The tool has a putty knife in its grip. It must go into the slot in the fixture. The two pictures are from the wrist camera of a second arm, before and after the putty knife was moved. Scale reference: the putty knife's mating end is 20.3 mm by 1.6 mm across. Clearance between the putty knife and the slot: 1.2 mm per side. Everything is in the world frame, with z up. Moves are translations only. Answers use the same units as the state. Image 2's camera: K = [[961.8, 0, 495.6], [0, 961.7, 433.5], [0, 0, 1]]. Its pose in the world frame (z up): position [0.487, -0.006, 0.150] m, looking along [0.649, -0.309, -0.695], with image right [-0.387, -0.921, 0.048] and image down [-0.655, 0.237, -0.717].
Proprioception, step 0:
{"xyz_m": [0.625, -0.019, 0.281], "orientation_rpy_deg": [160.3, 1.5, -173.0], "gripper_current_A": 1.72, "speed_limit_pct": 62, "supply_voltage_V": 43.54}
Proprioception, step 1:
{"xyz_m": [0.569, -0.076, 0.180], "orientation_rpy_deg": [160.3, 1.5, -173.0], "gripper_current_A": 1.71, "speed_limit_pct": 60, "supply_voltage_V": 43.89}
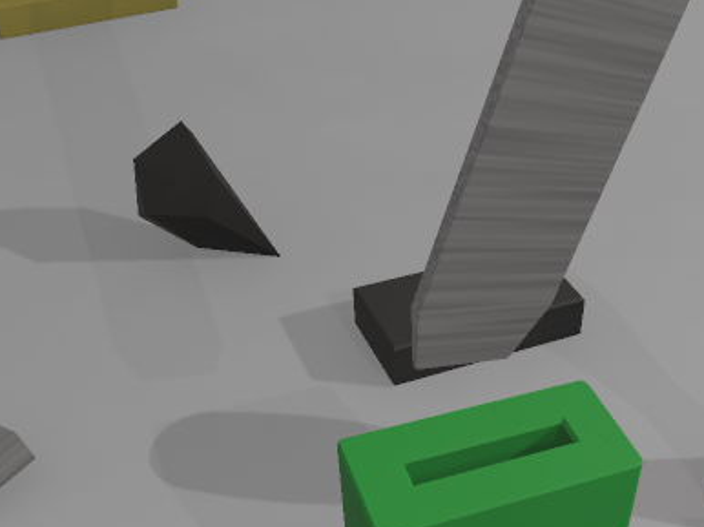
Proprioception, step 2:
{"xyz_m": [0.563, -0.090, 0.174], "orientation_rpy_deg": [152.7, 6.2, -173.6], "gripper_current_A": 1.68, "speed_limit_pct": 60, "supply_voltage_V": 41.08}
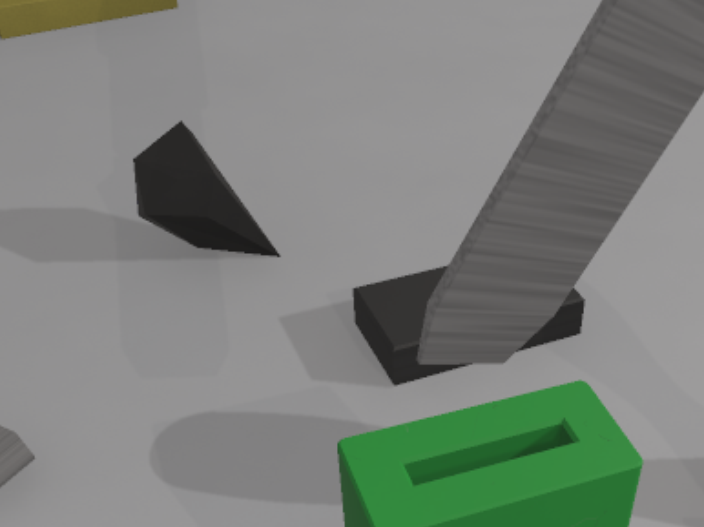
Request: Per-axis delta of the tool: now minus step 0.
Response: [-0.062, -0.071, -0.107]
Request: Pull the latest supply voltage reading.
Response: 41.08 V
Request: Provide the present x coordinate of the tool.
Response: 0.563
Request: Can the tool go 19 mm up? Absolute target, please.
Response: [0.563, -0.090, 0.193]
